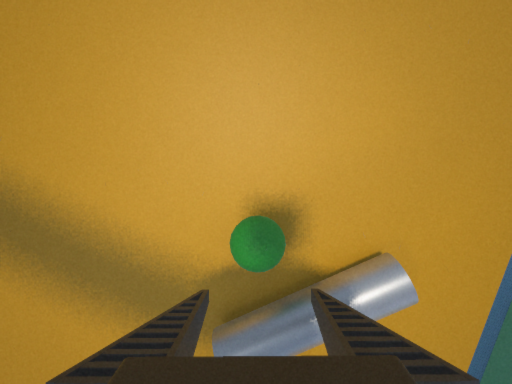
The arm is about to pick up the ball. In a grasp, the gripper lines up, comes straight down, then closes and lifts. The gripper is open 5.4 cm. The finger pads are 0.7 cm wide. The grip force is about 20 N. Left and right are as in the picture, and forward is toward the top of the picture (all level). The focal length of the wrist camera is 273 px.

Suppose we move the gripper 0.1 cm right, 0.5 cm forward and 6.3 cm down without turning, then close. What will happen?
It's held firmly, and lifts cleanly.
